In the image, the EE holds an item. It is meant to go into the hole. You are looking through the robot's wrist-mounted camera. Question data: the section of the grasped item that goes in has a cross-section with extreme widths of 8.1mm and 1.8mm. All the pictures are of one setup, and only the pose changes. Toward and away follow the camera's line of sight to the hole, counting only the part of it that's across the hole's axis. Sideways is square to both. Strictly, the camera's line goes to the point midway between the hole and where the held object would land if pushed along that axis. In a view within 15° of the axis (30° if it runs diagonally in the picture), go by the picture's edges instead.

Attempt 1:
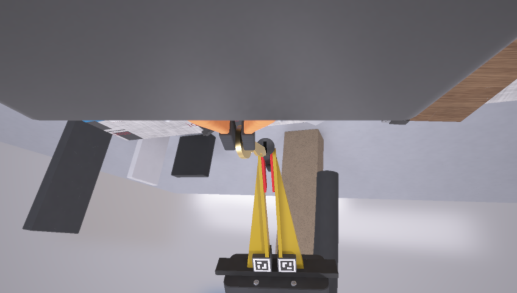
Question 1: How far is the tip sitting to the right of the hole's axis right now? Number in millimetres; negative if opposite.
-2.1
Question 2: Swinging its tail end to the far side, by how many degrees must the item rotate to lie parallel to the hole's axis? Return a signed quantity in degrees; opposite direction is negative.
1.5
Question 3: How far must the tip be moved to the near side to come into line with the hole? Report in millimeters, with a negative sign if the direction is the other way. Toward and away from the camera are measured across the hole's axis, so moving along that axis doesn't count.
-5.6
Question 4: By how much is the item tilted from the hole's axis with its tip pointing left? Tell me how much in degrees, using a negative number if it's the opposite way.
-11.1
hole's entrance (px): (265, 147)
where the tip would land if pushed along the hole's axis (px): (265, 154)

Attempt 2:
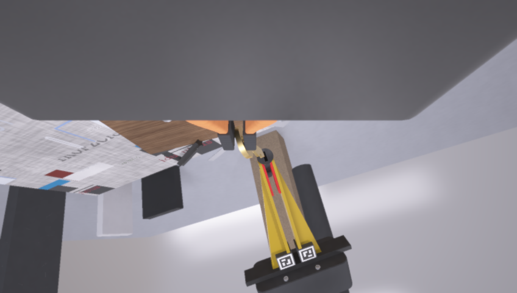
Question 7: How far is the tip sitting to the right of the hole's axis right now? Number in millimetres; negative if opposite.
-0.7
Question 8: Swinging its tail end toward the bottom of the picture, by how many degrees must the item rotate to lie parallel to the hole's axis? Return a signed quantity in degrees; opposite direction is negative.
-5.0
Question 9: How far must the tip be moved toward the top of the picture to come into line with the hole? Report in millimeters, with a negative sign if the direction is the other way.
6.8
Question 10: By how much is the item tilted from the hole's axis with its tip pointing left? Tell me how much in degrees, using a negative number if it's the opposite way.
-12.0
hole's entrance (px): (265, 156)
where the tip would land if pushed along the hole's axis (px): (264, 164)

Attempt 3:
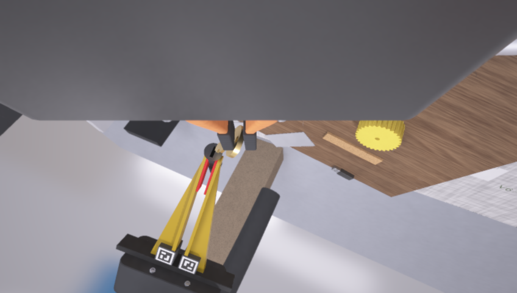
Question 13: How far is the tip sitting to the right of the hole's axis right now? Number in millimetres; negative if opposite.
2.8
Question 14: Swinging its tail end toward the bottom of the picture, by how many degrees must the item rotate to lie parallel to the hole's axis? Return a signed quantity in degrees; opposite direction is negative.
-8.4
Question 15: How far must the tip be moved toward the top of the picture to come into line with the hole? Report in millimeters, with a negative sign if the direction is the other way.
1.1
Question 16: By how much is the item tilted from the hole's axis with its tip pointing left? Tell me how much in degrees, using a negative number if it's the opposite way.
16.7
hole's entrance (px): (213, 151)
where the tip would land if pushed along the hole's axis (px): (217, 153)

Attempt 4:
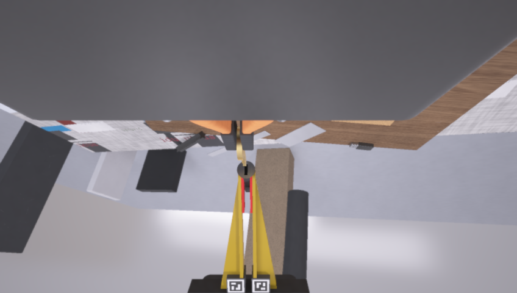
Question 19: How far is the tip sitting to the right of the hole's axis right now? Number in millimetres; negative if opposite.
0.0
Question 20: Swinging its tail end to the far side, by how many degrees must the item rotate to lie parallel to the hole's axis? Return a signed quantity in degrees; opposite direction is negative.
0.0
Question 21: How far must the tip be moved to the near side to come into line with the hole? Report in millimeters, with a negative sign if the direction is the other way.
0.0
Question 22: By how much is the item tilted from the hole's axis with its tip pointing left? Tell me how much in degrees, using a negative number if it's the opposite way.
0.0
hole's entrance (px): (246, 169)
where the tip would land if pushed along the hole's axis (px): (246, 169)

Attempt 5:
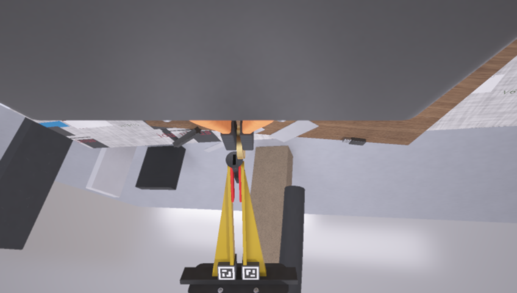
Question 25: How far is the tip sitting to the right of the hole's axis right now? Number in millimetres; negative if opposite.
7.9
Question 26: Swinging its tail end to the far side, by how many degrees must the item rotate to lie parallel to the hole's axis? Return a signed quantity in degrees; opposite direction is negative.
7.2
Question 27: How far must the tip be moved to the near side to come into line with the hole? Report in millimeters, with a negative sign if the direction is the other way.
-5.8
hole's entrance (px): (234, 159)
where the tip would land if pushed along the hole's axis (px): (245, 163)

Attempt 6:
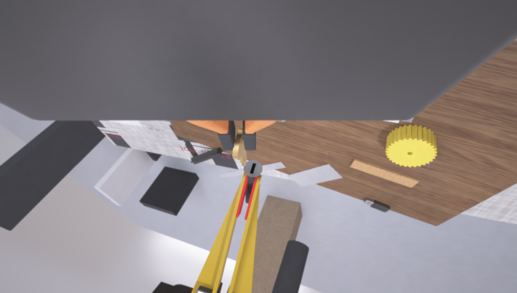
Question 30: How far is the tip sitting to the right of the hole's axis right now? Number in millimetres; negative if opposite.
-6.2
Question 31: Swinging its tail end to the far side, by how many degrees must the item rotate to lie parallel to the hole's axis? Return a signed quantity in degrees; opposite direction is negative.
11.1
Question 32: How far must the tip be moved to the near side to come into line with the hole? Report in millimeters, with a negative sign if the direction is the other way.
-0.2
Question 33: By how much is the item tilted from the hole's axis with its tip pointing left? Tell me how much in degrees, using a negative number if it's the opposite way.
-2.9
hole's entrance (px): (253, 168)
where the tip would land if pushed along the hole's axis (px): (244, 168)

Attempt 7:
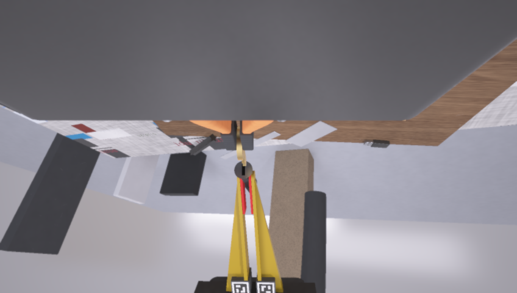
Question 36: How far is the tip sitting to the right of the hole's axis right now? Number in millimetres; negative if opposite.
2.9
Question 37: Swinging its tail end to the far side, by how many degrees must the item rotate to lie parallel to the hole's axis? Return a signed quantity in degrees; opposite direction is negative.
2.9
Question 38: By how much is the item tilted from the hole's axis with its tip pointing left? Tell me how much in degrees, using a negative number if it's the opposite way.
4.2
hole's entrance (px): (243, 169)
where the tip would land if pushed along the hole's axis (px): (247, 168)

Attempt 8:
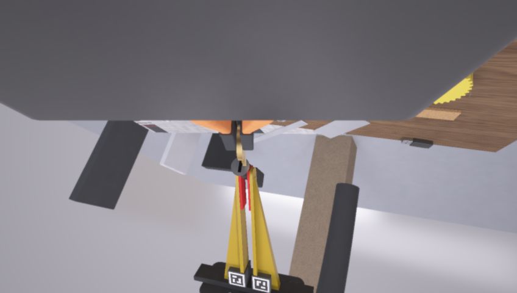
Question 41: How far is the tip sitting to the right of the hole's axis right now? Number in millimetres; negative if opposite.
4.5
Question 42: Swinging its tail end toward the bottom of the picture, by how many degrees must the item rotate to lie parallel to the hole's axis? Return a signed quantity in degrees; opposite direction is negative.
2.9
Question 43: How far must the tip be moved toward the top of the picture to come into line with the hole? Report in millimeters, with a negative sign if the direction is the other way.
-0.7
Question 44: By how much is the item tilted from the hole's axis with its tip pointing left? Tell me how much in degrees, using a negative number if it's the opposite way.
13.1
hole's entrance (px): (240, 166)
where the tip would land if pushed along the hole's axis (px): (246, 165)
